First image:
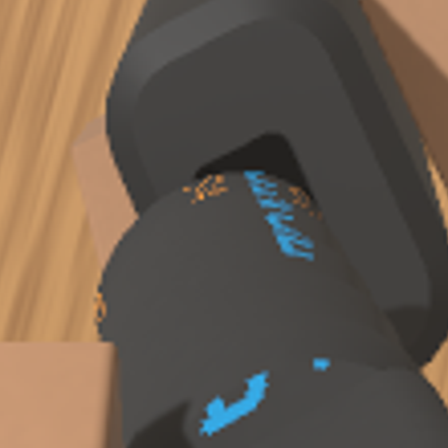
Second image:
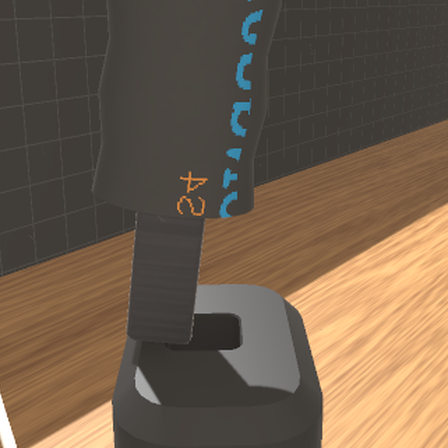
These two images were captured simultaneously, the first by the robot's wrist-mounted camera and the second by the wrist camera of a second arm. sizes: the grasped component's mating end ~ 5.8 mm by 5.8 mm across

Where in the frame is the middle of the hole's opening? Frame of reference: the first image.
(257, 203)
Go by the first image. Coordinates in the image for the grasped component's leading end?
(200, 236)
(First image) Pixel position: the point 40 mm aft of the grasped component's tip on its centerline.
(263, 430)
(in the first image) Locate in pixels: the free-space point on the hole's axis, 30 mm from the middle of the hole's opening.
(247, 364)
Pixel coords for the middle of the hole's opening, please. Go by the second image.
(204, 330)
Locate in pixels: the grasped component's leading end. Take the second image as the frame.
(160, 327)
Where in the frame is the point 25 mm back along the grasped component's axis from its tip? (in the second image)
(188, 50)
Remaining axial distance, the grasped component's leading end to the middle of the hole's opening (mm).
1 mm
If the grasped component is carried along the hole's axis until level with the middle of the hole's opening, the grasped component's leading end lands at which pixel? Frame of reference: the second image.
(160, 332)
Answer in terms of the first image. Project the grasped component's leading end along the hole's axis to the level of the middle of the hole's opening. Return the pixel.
(200, 234)
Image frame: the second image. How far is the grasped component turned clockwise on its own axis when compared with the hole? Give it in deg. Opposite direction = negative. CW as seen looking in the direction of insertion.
0.1
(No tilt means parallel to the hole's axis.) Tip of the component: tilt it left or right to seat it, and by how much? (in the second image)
Right by 7.3°
